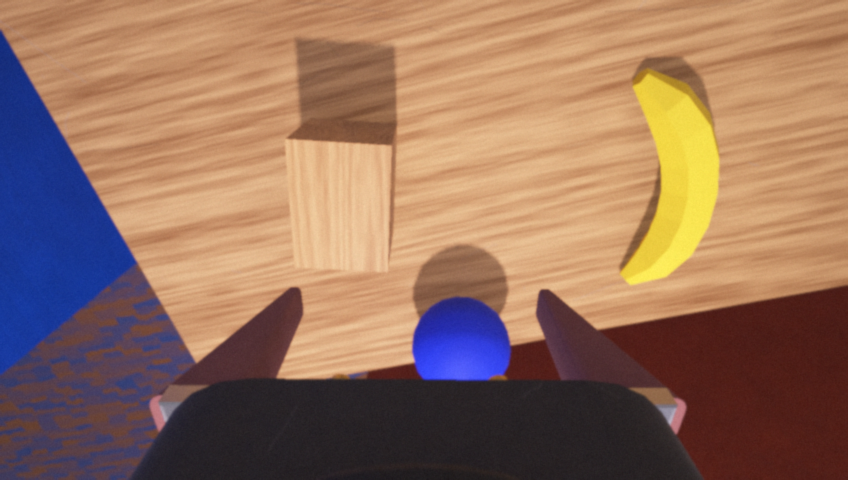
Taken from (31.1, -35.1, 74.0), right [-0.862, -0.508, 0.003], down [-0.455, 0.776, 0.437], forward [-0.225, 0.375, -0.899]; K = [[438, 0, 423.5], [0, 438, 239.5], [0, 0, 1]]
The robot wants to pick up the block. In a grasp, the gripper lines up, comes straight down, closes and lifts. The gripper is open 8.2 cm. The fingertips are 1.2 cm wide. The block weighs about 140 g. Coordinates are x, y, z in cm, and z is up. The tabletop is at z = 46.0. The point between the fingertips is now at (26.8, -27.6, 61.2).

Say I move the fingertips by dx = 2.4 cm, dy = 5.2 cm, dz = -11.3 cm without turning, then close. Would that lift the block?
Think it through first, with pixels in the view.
Open fingertips: (276, 242) and (410, 243)
Their height above the table: 4.0 cm
Way in: clear.
The fingers overlap it by 1.8 cm from their tips.
Width at the pads: 5.4 cm
Once gripped, the pads press on it head-on.
Weight: about 140 g
Center of mass: (347, 192), 2.9 cm horizontally from the middle of where it's gripped
The pads can hold that.
Answer: Yes

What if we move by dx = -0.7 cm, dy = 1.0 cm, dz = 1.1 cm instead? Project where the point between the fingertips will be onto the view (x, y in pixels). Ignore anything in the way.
(422, 350)

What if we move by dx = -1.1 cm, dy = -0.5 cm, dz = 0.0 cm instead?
(454, 305)

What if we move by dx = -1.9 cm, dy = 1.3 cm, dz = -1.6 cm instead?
(443, 322)

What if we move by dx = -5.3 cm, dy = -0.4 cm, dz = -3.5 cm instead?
(528, 300)
